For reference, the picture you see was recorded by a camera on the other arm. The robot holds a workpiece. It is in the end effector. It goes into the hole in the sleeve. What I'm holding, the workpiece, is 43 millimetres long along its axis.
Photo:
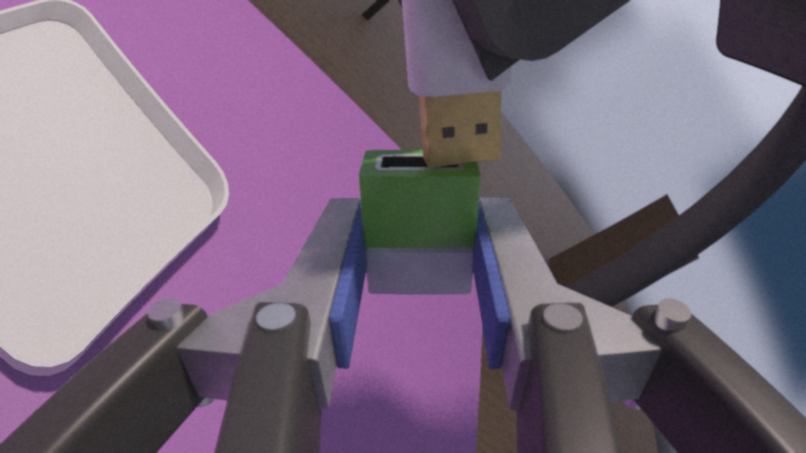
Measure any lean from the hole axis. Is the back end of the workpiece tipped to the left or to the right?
left
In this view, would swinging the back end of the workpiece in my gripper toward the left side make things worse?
Yes
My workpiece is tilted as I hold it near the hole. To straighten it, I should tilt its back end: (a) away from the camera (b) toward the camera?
a
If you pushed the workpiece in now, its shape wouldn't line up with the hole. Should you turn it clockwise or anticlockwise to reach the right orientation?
Turn it clockwise.
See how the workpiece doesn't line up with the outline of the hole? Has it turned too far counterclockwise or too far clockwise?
counterclockwise
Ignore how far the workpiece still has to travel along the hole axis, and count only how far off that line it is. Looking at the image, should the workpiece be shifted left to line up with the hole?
Yes
